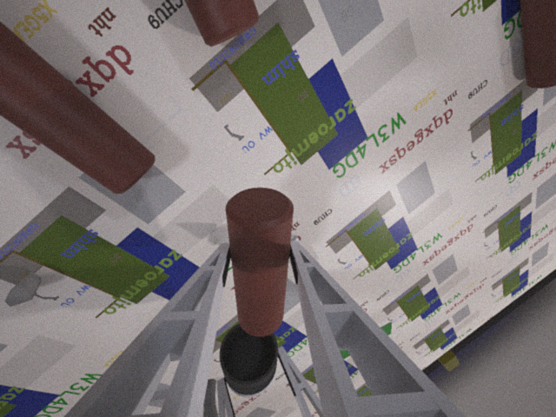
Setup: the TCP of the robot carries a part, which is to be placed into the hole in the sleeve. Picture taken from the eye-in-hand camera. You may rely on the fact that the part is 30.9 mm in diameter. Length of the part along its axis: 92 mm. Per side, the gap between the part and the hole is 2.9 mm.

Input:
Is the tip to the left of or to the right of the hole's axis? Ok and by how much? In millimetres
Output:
9.2 mm right
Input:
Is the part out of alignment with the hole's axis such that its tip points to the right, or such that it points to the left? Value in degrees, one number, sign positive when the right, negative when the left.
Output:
0
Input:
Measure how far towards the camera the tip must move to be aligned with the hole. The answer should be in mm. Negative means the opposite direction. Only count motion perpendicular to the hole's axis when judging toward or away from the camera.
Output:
12.8
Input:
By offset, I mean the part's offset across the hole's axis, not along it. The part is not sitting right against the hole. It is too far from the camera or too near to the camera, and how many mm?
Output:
Too far from the camera, by 12.8 mm.
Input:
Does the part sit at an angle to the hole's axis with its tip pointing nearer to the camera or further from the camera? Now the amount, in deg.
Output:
3° nearer
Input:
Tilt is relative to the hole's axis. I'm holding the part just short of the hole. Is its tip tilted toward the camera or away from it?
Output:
Toward the camera.
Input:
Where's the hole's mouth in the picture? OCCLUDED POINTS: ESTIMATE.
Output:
(249, 349)
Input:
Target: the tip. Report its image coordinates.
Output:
(260, 314)
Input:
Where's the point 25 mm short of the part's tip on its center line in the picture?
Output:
(260, 292)
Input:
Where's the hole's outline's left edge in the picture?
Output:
(222, 353)
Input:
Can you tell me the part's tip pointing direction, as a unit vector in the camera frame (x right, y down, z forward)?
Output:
[-0.04, 0.81, 0.58]
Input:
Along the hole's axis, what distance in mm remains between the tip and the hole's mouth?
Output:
21.6 mm
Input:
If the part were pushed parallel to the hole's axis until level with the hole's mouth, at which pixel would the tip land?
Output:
(261, 328)
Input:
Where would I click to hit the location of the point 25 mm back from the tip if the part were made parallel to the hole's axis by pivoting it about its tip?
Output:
(260, 294)
